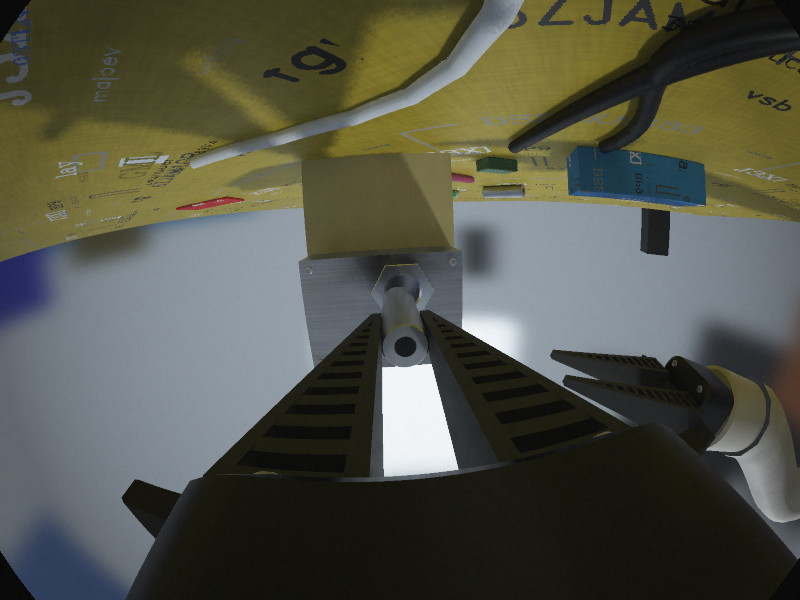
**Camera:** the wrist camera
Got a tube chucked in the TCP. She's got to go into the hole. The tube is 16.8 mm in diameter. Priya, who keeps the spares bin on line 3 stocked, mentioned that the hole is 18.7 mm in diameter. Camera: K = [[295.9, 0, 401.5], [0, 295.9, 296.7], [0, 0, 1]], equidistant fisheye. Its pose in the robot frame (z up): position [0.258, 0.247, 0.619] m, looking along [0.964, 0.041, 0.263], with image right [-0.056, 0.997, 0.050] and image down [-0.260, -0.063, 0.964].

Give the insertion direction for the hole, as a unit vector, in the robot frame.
[1.00, 0.00, 0.00]
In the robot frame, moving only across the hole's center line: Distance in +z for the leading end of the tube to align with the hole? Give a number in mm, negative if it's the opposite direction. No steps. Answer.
-3.9
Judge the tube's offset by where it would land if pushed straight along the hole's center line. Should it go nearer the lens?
Yes
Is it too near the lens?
No
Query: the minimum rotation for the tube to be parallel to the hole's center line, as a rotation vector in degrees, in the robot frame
[0, 0, 0]
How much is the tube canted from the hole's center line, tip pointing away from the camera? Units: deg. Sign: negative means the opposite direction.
+0.2
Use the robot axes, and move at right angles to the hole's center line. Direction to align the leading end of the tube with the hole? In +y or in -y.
+y
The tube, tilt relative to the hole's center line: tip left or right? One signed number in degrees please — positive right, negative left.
-0.1
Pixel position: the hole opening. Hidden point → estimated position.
(402, 292)
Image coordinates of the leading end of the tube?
(398, 302)
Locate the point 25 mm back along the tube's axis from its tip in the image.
(400, 317)
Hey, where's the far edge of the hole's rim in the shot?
(405, 308)
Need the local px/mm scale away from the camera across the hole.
1.8
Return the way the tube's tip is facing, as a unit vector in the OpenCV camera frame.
[-0.06, -0.26, 0.96]
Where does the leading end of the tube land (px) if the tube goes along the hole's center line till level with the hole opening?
(397, 299)
